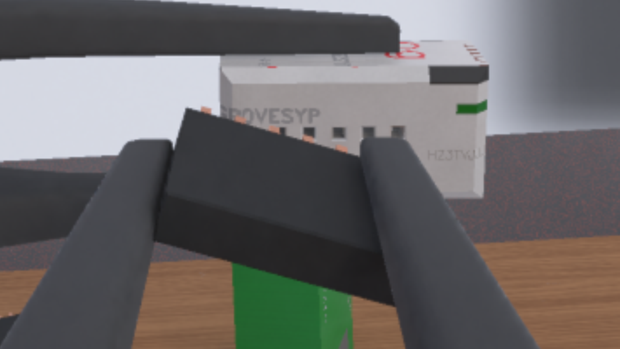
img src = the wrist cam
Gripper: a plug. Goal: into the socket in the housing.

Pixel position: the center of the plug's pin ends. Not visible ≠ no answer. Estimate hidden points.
(289, 136)

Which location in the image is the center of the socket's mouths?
(324, 133)

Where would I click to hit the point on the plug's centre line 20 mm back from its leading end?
(294, 194)

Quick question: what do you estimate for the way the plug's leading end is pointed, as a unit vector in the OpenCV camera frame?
[0.00, -0.22, 0.98]

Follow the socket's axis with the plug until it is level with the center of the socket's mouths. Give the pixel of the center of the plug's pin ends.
(285, 82)

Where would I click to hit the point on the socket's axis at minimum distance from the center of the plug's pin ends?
(335, 195)

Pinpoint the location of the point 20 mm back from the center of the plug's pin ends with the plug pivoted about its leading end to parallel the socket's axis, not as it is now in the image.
(294, 195)

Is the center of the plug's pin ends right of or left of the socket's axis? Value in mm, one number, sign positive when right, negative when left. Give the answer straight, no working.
-5.4

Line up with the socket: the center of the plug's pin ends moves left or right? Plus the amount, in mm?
right, 5.4 mm

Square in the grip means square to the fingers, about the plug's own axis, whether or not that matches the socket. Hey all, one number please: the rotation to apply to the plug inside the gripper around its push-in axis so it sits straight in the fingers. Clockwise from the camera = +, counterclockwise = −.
-17°

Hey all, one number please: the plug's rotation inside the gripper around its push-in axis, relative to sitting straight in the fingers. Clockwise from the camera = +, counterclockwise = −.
17°

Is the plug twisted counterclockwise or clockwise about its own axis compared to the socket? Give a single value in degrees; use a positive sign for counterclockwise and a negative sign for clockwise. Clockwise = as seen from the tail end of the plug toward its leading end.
-17

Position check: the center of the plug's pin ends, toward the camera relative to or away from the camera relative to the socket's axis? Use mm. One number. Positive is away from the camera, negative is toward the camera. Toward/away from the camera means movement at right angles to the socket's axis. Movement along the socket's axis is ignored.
-10.0
